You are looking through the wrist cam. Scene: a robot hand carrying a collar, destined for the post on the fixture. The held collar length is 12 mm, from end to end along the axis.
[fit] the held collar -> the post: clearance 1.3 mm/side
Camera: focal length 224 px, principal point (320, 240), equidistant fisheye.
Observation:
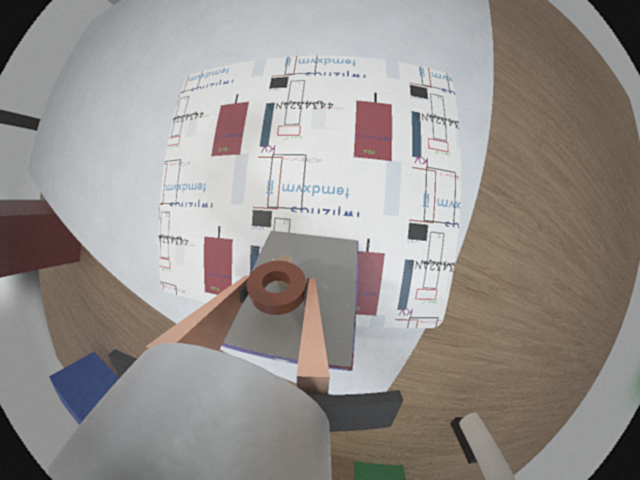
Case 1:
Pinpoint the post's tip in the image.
(282, 261)

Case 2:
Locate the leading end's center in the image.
(277, 291)

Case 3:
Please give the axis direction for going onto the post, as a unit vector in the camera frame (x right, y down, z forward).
[-0.03, 0.76, 0.65]

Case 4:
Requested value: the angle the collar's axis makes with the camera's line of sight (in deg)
39°

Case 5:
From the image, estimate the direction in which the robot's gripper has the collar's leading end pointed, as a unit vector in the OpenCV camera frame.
[-0.03, 0.78, 0.62]

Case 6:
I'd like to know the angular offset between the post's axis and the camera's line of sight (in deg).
44°

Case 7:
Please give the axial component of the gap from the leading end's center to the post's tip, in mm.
3.0 mm

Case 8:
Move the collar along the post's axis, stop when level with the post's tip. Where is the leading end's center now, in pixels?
(278, 293)

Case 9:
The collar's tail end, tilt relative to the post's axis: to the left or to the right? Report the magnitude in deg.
Right, 1°

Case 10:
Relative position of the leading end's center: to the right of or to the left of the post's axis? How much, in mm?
Left, 7.3 mm

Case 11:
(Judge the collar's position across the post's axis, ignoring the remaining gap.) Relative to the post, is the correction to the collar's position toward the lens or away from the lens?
Away from the lens

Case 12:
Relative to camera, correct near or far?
Far
